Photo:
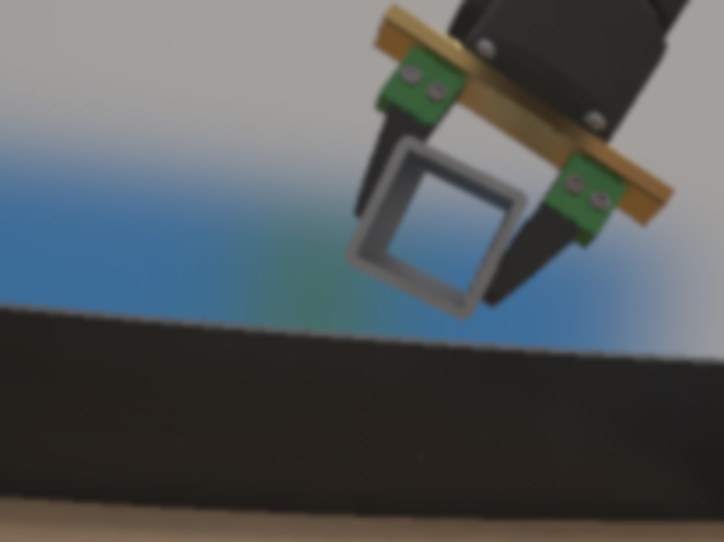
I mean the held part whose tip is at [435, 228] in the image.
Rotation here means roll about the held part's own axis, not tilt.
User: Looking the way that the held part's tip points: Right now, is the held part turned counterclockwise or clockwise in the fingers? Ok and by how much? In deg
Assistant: Clockwise, 7.5 deg
